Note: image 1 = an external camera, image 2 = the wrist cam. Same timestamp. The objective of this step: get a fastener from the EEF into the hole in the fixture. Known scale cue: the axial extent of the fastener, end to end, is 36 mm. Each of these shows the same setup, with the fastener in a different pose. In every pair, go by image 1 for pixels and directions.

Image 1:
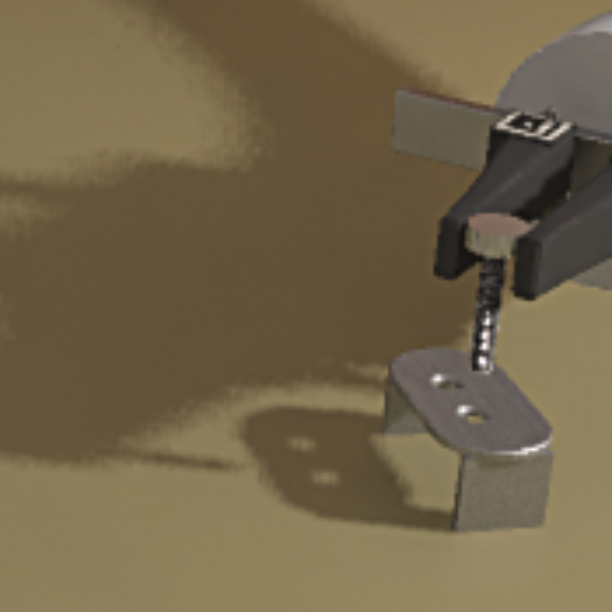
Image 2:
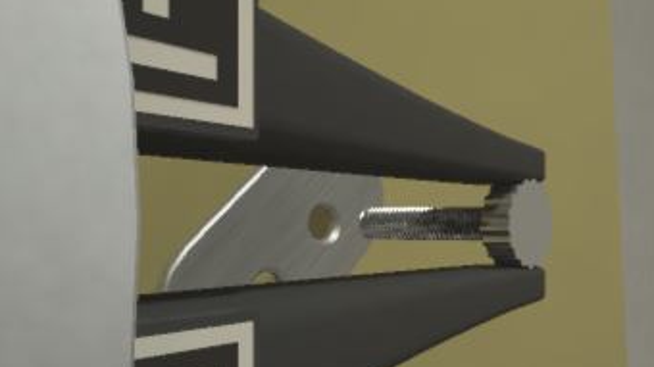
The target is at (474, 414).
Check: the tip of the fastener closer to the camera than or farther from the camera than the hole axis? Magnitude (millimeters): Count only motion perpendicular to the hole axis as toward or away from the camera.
0 mm
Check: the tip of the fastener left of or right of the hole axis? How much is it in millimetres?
0 mm
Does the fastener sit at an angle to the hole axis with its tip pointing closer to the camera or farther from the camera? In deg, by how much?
0 degrees
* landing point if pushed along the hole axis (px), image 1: (474, 414)

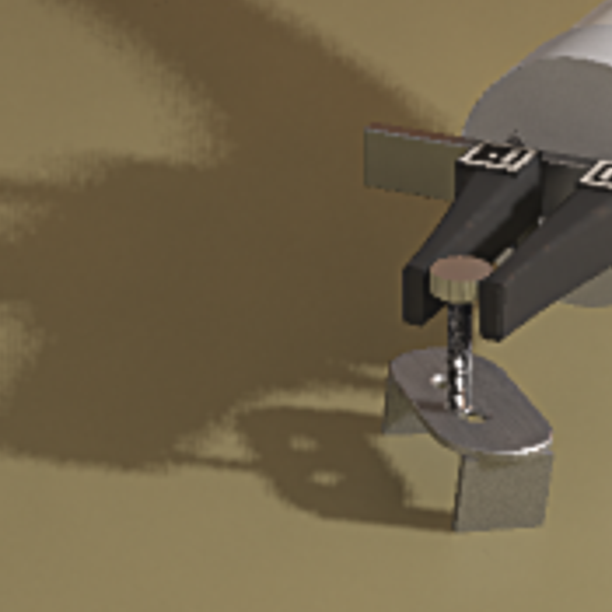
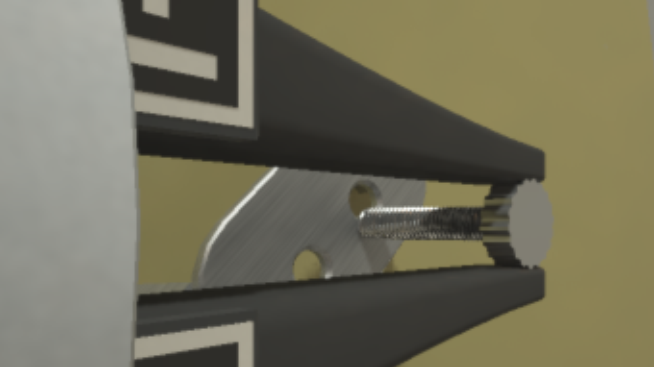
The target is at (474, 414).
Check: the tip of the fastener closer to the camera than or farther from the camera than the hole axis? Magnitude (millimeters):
farther, 1 mm
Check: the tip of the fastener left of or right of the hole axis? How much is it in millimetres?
left, 4 mm
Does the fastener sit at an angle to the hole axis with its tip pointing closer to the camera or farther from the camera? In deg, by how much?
farther, 2 degrees
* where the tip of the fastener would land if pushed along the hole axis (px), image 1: (457, 409)

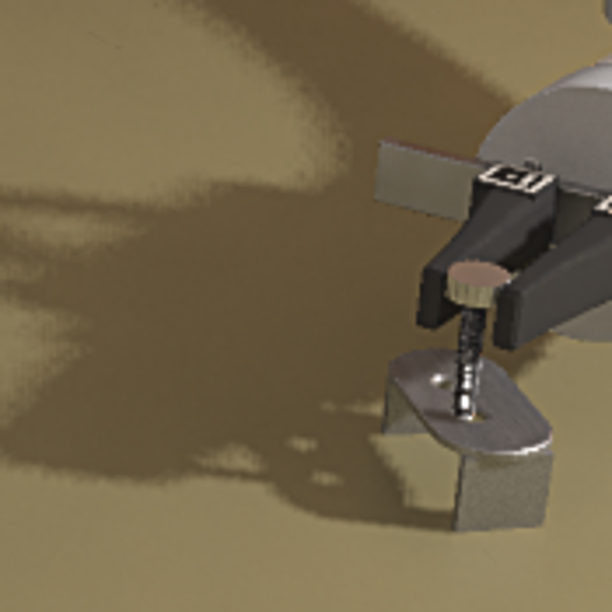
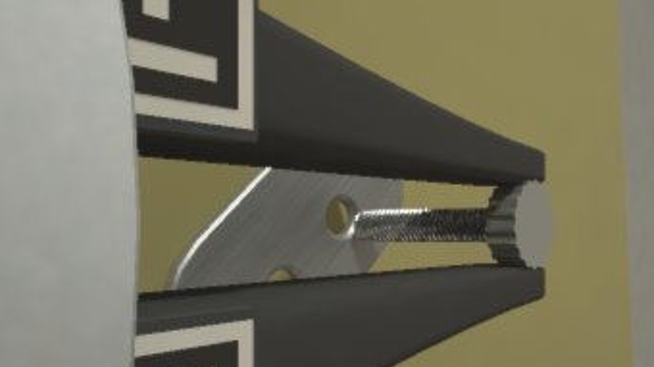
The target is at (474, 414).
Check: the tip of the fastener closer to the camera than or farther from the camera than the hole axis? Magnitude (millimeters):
closer, 3 mm
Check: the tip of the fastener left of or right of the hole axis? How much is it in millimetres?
left, 3 mm
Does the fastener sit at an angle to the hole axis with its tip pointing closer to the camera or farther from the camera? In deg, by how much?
farther, 2 degrees
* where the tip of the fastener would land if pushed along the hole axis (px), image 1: (461, 418)

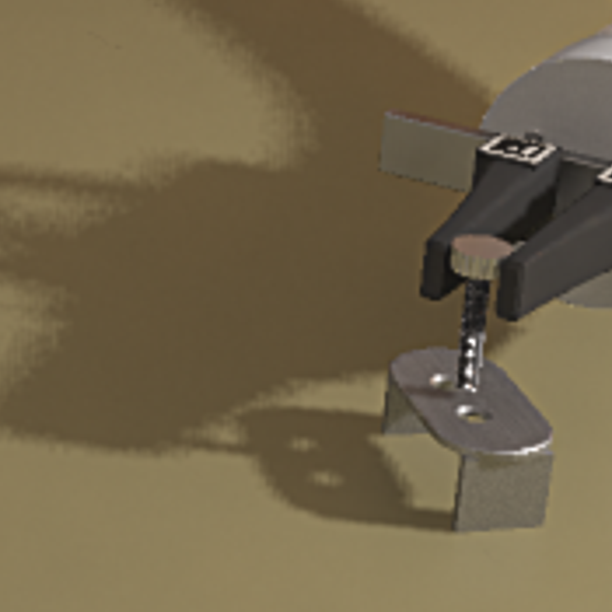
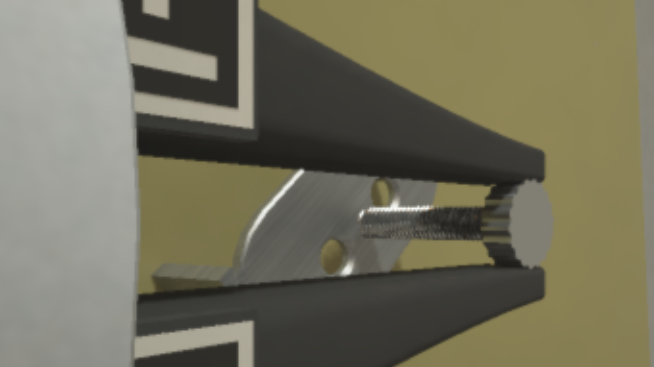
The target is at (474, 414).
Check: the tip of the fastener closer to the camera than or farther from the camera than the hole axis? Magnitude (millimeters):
farther, 9 mm
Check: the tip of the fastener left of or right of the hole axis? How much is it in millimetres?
left, 3 mm
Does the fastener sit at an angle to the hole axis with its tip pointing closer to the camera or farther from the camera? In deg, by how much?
0 degrees
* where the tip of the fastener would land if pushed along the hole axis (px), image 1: (464, 396)

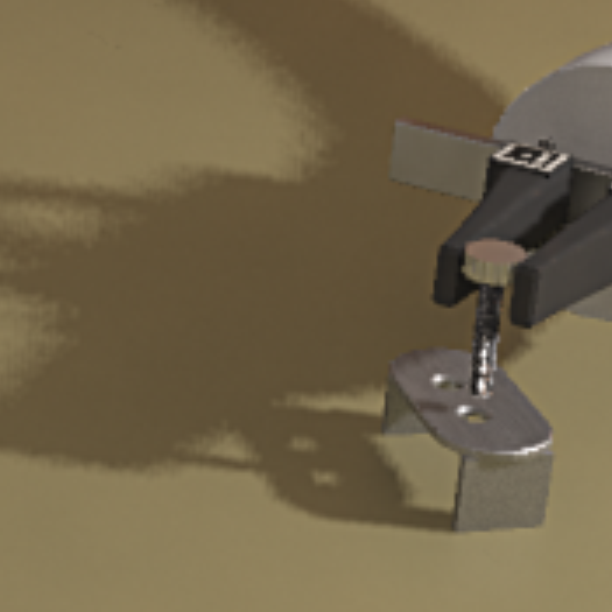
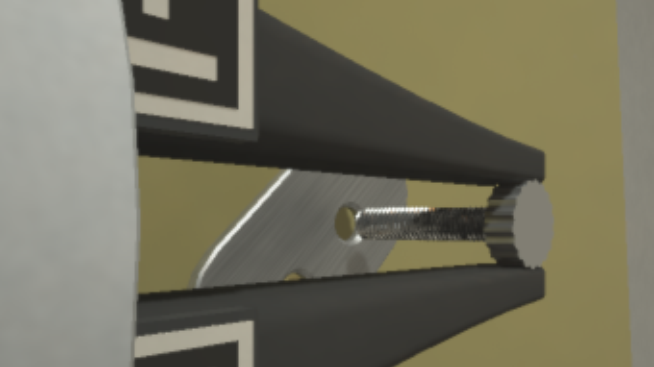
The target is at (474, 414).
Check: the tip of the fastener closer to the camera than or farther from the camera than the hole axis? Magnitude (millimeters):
farther, 2 mm
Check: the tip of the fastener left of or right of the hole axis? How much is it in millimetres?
0 mm
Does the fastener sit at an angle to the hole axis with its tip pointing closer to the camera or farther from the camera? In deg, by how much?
farther, 1 degree
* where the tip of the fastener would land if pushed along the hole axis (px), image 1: (476, 411)
